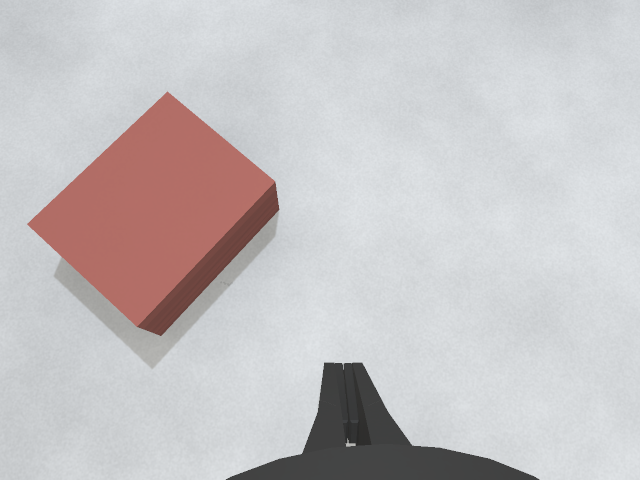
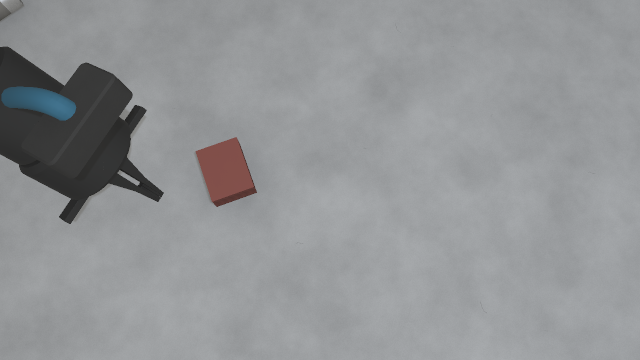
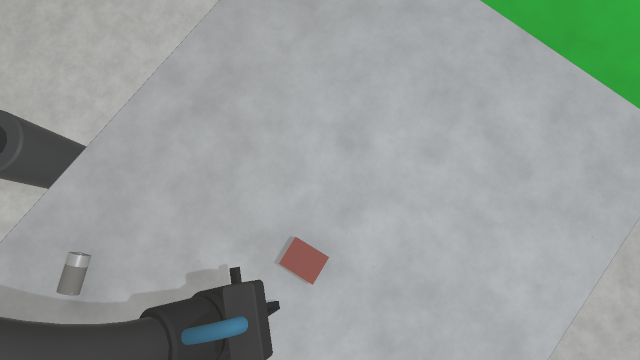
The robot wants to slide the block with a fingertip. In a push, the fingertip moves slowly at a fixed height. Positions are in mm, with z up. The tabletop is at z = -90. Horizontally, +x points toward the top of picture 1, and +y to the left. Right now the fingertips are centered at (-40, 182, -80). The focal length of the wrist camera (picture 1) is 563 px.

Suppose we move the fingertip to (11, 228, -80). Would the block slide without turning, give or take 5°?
No
